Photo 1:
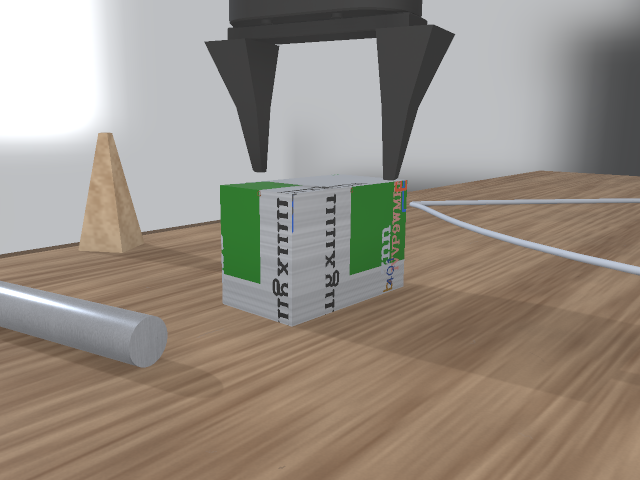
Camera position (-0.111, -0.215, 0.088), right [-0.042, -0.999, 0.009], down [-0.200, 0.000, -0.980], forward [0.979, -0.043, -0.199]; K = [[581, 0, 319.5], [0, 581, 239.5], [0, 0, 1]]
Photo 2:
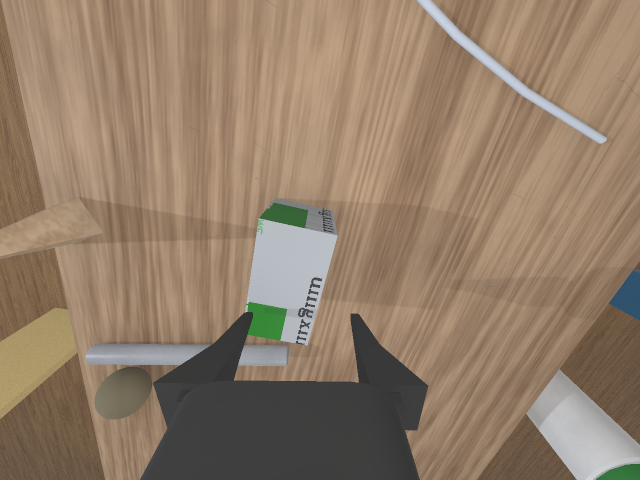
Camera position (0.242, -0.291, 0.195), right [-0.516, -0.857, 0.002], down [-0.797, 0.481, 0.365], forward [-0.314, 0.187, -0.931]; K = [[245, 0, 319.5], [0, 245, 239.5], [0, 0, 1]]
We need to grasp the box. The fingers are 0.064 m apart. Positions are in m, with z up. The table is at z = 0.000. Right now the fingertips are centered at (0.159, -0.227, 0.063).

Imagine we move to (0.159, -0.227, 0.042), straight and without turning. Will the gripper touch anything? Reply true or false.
true
